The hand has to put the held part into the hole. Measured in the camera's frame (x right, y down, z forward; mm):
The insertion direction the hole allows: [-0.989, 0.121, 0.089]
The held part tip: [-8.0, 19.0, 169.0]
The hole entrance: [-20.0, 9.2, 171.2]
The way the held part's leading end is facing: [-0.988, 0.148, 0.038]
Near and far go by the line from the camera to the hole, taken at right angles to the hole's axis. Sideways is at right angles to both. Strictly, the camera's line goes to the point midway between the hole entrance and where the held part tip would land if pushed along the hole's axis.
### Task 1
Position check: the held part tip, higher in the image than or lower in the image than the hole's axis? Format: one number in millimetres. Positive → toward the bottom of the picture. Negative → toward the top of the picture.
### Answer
11.3
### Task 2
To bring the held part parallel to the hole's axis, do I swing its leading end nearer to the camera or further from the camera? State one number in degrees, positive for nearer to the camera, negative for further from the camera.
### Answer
-3
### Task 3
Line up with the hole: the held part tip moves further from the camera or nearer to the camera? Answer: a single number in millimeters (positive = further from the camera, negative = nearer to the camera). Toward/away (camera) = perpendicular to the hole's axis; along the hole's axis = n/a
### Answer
0.4
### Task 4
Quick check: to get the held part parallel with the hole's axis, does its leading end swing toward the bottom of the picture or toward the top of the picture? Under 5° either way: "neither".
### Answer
neither
